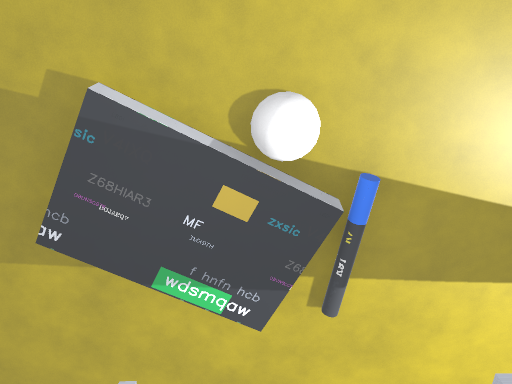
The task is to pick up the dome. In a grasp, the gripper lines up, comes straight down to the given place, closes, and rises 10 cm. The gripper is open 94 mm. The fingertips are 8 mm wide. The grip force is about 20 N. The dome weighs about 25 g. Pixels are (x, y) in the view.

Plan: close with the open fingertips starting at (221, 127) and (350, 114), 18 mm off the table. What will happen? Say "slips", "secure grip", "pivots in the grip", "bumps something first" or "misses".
slips
